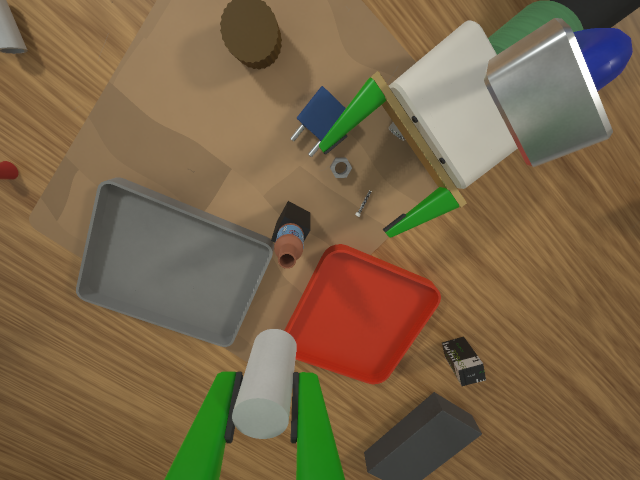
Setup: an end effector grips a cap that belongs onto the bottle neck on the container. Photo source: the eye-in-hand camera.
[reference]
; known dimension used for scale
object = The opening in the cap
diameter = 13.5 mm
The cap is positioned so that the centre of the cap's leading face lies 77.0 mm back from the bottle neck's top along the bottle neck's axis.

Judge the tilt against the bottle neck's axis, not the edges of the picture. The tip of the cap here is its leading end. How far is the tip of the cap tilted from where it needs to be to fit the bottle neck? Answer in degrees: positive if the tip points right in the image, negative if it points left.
+2.5°
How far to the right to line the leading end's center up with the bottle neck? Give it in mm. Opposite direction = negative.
-0.3
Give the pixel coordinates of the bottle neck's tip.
(287, 260)
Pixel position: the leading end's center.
(275, 345)
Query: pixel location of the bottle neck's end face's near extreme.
(288, 252)
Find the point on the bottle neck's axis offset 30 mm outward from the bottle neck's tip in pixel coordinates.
(283, 285)
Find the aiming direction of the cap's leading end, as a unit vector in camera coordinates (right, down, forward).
[0.02, -0.35, 0.94]
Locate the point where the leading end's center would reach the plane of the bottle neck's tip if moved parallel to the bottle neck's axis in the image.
(287, 260)
